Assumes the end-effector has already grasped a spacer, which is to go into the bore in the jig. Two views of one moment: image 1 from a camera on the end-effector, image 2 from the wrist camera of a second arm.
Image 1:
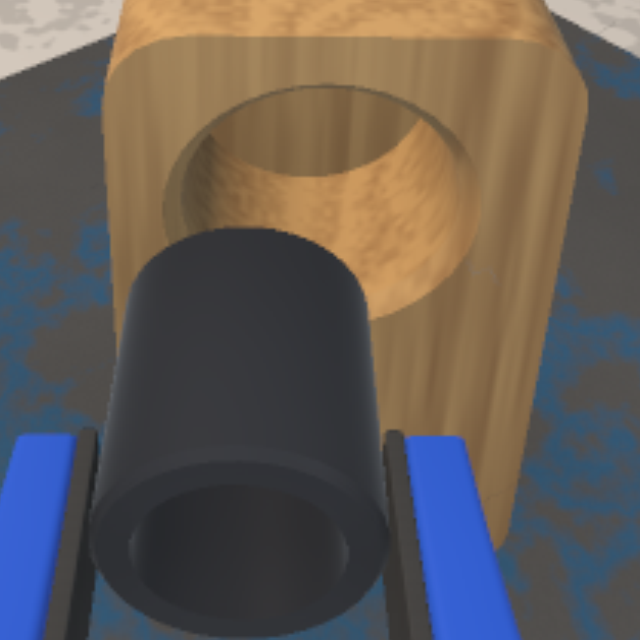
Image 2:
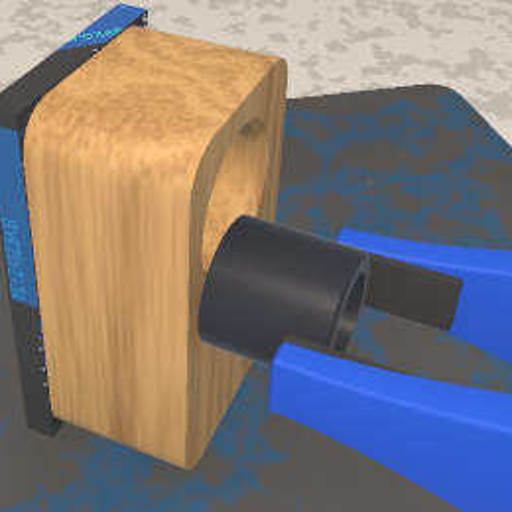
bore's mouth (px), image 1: (321, 213)
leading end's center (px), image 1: (247, 317)
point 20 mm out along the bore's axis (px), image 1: (334, 363)
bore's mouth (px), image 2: (237, 200)
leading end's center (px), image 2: (227, 278)
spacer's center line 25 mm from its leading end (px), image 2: (337, 315)
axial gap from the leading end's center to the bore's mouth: 1.9 mm
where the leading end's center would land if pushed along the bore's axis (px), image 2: (219, 276)
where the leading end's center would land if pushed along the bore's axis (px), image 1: (247, 305)

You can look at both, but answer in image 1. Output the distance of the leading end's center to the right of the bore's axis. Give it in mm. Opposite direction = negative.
-9.2

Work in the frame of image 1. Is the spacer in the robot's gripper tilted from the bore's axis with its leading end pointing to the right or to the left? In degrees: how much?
right, 1°

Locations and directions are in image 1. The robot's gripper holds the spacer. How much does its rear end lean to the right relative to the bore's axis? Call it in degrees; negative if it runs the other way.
-1

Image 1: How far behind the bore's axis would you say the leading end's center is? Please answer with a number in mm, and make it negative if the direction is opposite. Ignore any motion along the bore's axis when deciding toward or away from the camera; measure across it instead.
14.3

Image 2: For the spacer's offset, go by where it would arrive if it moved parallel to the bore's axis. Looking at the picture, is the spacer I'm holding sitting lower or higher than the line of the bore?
lower

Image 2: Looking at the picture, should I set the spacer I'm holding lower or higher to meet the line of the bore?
higher

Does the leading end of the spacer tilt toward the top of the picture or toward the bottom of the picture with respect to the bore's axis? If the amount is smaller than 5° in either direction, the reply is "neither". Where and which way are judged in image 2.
neither
